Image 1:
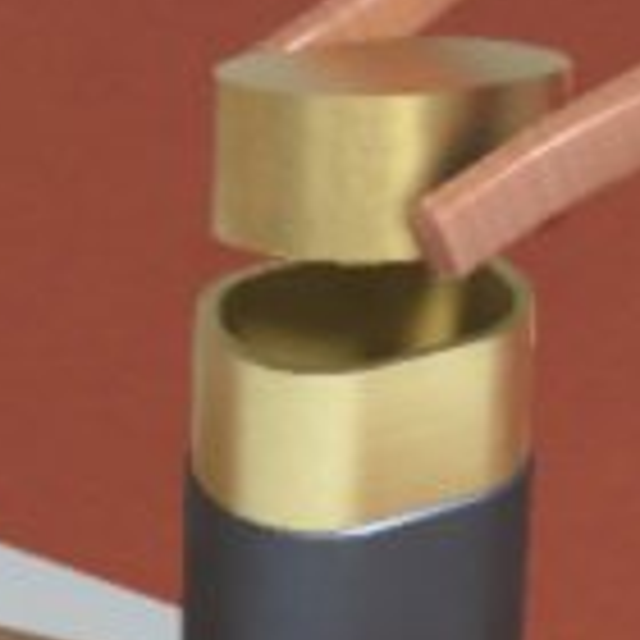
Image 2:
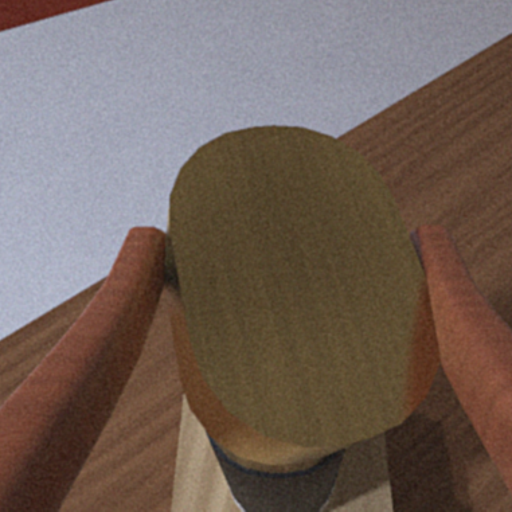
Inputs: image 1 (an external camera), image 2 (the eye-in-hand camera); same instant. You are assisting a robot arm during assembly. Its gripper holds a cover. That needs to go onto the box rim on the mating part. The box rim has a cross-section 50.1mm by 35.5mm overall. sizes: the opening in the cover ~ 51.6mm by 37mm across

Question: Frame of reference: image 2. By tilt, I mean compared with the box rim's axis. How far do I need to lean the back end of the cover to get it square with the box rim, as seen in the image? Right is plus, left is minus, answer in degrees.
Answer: -13°

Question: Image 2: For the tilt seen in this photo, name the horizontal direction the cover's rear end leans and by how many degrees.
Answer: Right, 13°

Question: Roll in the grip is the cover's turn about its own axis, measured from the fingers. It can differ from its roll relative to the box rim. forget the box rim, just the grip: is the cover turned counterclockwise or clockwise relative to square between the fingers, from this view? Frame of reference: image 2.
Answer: counterclockwise

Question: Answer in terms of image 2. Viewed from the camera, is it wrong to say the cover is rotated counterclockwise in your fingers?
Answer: No

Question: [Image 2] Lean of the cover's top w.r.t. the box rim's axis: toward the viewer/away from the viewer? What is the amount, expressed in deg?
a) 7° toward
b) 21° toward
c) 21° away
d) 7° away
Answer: a

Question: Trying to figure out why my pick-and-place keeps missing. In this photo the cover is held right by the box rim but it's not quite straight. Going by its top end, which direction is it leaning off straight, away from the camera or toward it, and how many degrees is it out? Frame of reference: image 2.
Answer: Toward the camera, 7°

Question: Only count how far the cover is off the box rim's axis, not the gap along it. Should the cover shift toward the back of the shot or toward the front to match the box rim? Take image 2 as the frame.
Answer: Toward the back

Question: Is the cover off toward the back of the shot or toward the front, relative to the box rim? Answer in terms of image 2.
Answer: Toward the front

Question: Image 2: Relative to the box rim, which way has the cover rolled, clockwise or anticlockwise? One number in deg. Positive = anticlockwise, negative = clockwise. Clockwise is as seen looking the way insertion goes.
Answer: 16

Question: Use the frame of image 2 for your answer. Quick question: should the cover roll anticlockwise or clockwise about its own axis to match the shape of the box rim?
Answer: Clockwise
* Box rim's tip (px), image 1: (366, 303)
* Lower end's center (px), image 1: (391, 223)
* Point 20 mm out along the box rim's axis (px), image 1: (371, 178)
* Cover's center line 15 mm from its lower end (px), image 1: (393, 121)
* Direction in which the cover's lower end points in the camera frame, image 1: [-0.02, 0.99, 0.11]
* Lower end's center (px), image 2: (273, 310)
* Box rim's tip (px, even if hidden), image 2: (275, 321)
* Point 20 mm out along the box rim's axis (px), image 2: (273, 274)
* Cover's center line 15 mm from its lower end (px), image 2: (291, 281)
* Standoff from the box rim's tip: 12.1 mm
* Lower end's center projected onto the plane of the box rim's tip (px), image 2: (274, 336)
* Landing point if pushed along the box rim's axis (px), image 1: (388, 298)

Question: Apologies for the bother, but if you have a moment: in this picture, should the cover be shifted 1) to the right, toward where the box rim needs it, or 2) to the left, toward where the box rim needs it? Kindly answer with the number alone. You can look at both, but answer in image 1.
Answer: 2

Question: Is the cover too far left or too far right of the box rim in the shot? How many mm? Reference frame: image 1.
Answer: Right, 3.1 mm

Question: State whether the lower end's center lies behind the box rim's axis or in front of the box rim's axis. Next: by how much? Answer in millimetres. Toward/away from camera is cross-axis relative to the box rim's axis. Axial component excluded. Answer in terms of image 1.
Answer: 1.7 mm behind

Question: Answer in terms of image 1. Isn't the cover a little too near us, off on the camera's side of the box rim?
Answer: No
